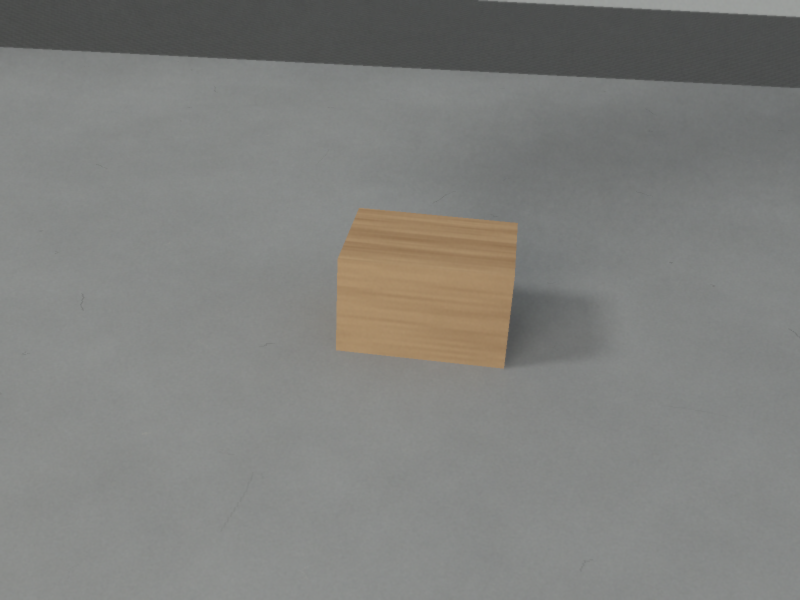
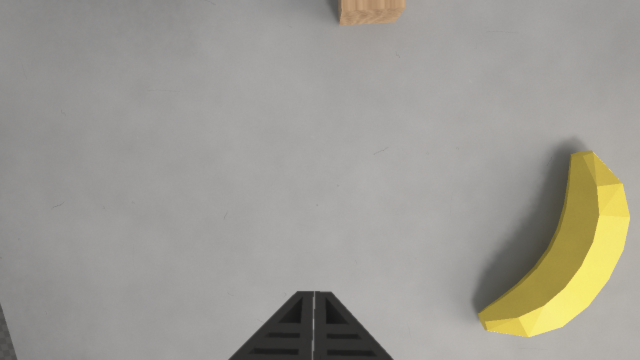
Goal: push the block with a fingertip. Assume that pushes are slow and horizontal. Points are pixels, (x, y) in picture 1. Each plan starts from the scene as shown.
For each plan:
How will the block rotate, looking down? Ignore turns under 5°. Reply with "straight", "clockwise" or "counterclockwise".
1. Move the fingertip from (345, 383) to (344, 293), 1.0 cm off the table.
clockwise
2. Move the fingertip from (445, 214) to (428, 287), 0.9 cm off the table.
straight
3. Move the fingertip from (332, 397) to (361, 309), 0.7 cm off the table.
clockwise
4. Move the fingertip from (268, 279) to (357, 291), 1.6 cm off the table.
counterclockwise
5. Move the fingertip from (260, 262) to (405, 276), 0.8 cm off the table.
clockwise
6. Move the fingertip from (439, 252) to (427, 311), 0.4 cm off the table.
straight
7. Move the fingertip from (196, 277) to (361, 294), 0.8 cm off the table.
straight
